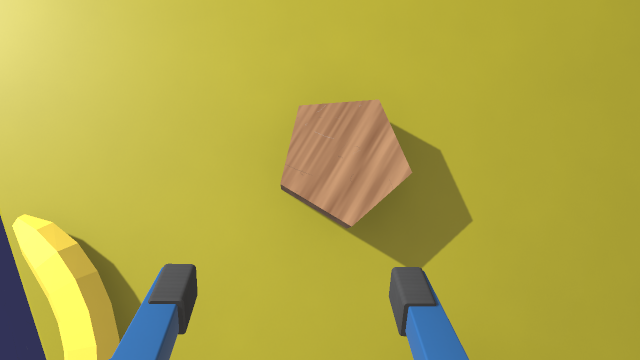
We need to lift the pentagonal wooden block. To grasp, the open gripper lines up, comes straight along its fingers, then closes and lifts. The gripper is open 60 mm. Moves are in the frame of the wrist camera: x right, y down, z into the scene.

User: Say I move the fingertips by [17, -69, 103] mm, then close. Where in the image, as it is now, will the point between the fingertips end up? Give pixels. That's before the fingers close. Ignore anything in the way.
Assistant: [337, 107]

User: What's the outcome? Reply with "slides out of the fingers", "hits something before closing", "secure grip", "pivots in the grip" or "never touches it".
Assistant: secure grip
